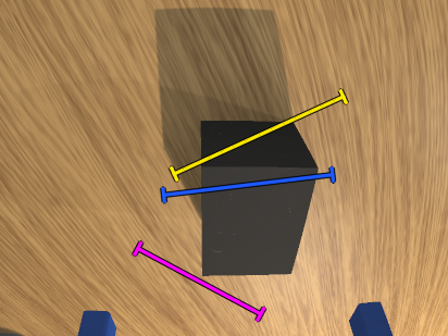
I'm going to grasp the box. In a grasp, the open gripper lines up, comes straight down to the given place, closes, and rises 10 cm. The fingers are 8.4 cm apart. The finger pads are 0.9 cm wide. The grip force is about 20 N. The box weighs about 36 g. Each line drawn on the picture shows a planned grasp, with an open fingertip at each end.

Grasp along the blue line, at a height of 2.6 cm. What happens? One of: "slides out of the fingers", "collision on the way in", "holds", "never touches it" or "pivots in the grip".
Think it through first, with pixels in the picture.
Open fingertips: [163, 195] and [332, 174]
Way in: clear.
The fingers overlap it by 1.9 cm from their tips.
Width at the pads: 4.9 cm
Once gripped, the pads press on it about 10° from head-on.
Weight: about 36 g
Center of mass: [248, 199], 1.2 cm horizontally from the middle of where it's gripped
The pads can hold that.
Answer: holds
